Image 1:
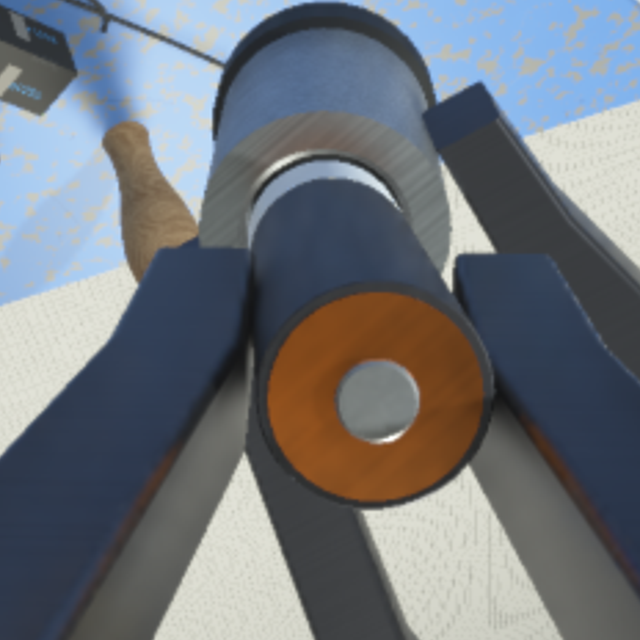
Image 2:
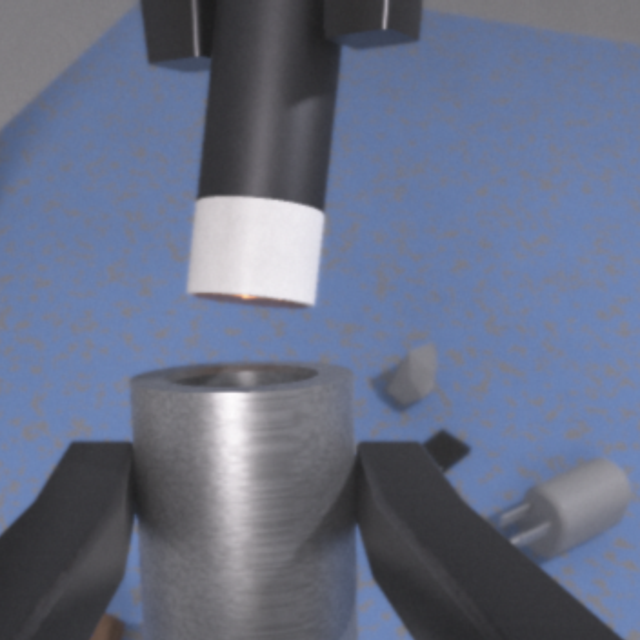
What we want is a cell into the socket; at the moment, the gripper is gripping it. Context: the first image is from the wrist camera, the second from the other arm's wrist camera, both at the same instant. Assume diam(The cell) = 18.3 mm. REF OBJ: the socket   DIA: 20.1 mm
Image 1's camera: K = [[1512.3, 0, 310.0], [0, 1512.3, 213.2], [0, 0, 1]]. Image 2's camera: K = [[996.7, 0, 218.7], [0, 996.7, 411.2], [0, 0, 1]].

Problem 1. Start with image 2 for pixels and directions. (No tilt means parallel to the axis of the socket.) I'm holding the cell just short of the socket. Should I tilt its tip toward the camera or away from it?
Away from the camera.
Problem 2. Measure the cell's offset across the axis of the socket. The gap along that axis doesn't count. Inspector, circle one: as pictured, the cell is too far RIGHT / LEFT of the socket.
Right
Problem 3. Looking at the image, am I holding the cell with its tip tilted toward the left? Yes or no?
Yes
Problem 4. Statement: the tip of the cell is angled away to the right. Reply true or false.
false
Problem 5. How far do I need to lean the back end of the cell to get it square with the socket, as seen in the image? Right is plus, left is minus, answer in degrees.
-8°
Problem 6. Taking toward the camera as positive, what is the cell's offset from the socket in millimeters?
-2.9 mm
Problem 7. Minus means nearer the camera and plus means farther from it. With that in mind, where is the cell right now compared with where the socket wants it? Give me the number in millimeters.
+2.9 mm
